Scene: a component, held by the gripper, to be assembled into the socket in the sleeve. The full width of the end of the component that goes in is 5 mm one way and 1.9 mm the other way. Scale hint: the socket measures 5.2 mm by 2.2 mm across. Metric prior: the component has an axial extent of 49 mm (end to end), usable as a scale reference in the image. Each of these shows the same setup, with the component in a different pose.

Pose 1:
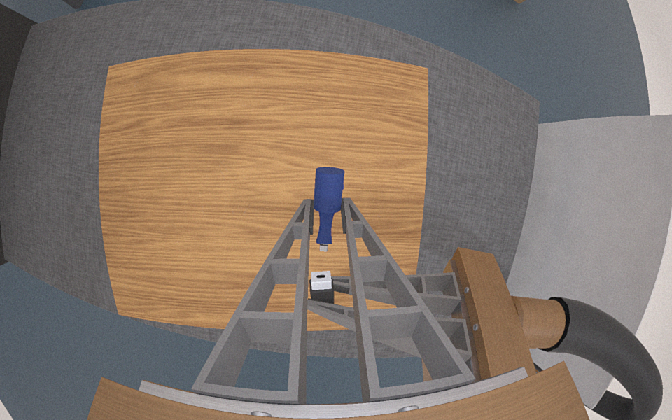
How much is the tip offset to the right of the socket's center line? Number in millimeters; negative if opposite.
2.4

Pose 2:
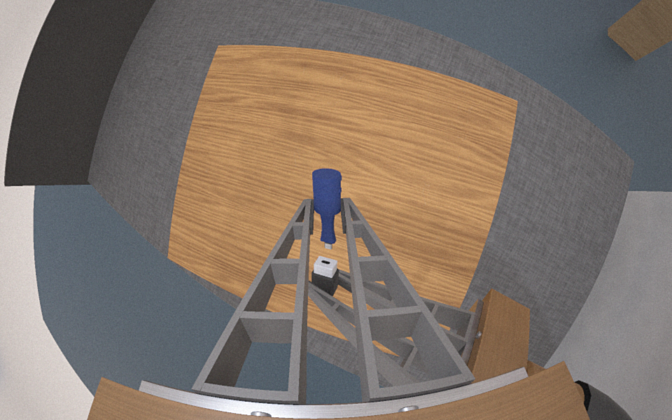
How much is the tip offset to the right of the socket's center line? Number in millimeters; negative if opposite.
1.4

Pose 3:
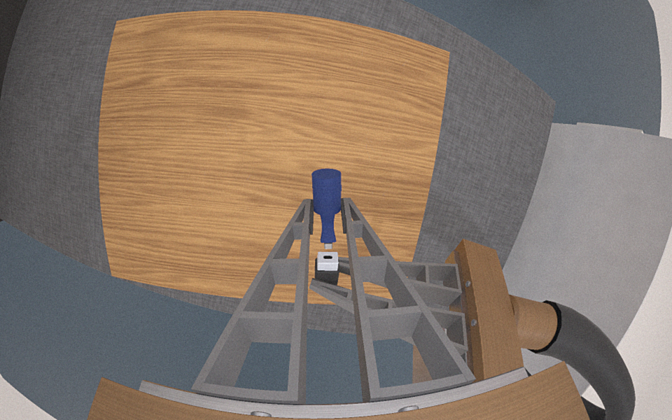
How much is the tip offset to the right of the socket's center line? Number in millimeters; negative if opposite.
-0.2
